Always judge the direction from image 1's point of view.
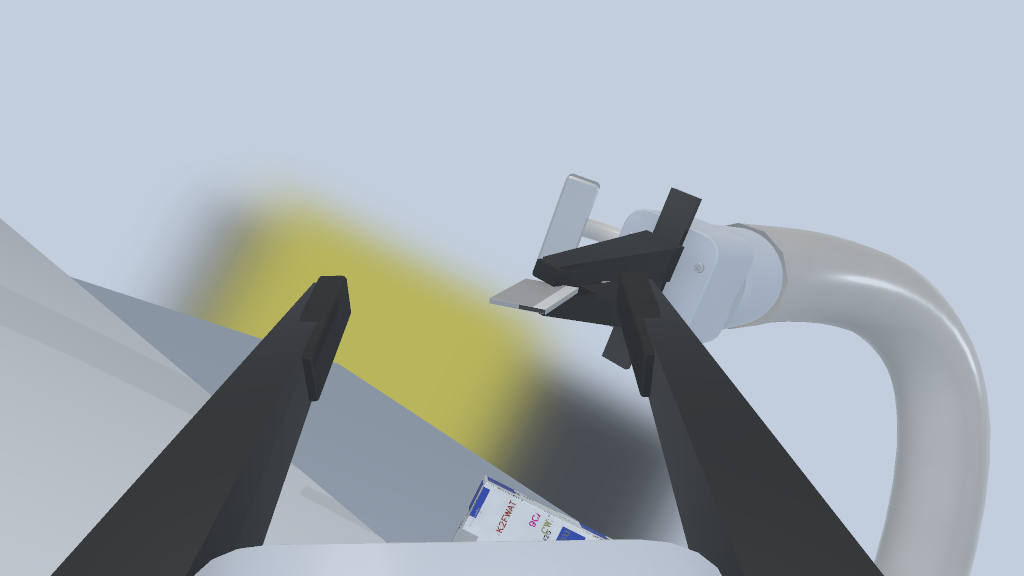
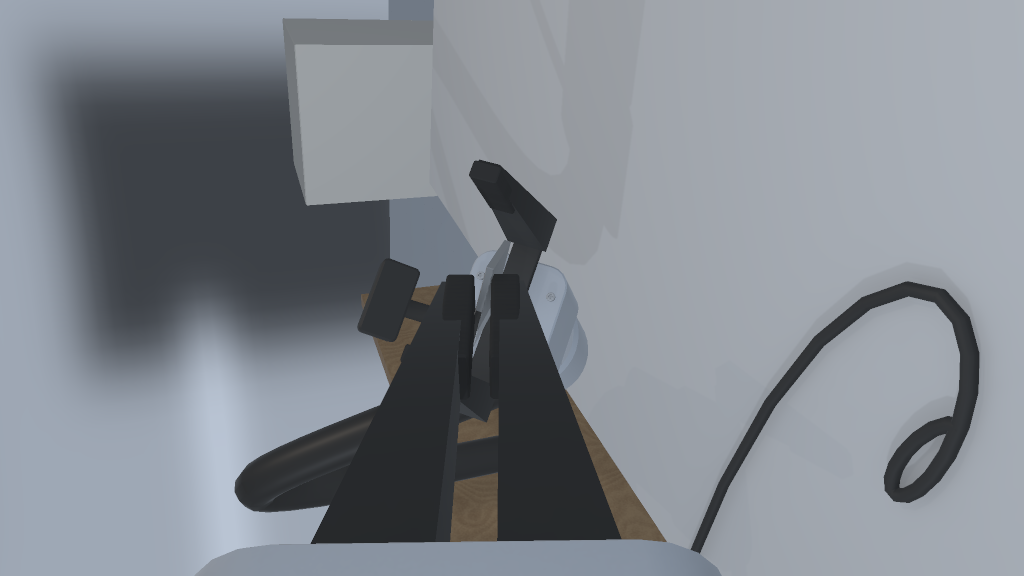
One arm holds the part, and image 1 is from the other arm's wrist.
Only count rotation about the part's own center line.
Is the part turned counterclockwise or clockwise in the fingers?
counterclockwise

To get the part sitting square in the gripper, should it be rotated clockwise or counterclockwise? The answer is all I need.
clockwise
